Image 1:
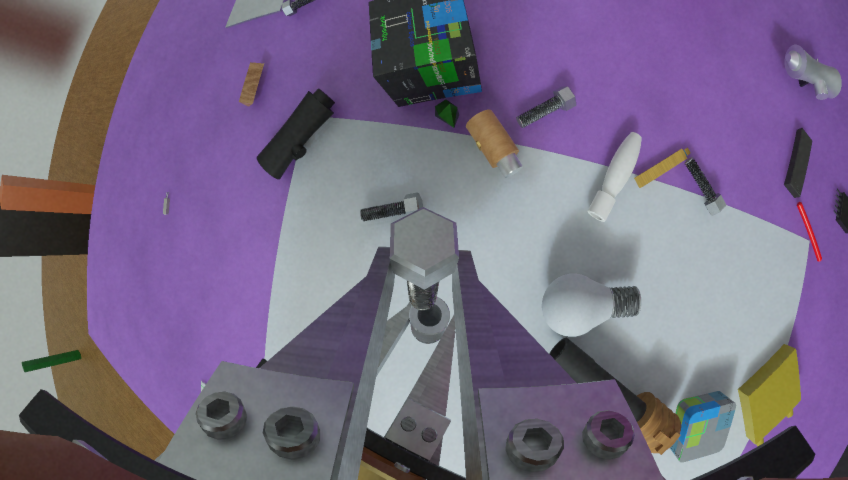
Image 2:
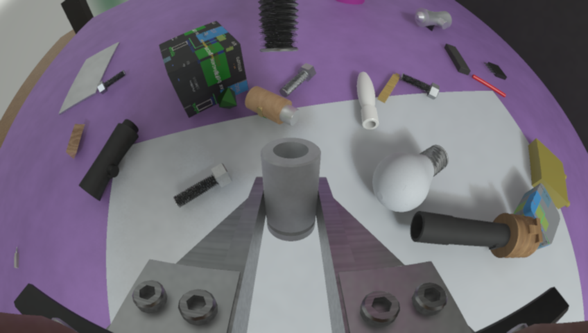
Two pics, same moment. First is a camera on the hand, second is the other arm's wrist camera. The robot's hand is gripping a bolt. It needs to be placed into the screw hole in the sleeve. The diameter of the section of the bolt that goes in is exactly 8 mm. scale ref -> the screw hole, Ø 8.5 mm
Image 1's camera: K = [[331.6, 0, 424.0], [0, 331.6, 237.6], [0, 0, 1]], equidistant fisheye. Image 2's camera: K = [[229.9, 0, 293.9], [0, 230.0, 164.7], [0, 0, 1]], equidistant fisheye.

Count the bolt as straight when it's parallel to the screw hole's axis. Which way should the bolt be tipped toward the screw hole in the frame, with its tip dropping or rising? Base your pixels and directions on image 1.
rising

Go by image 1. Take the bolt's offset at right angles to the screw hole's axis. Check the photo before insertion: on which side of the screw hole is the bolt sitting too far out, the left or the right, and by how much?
The left, 2.6 mm

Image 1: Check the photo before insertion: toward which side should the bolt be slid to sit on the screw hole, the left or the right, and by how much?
The right, 2.6 mm
